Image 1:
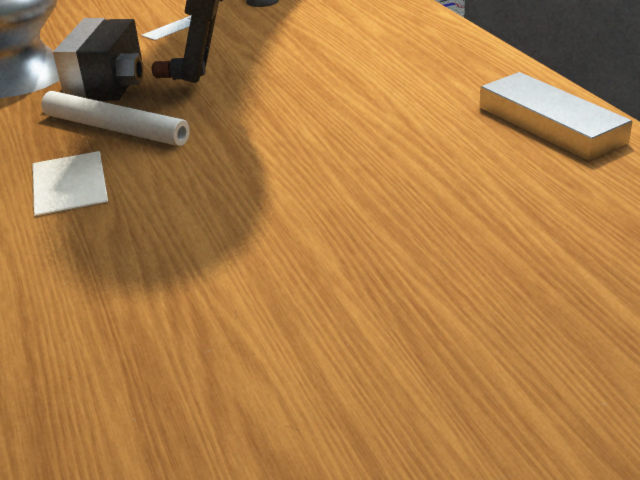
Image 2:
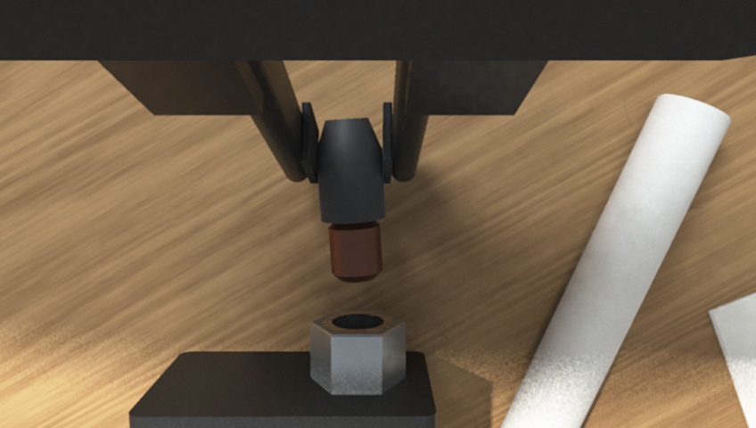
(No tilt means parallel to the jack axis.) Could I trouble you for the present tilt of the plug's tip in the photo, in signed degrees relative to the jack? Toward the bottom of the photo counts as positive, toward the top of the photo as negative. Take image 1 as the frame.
+1.7°
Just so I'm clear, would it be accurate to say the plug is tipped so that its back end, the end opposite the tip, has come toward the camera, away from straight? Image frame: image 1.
No
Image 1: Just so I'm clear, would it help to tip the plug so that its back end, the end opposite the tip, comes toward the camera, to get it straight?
Yes
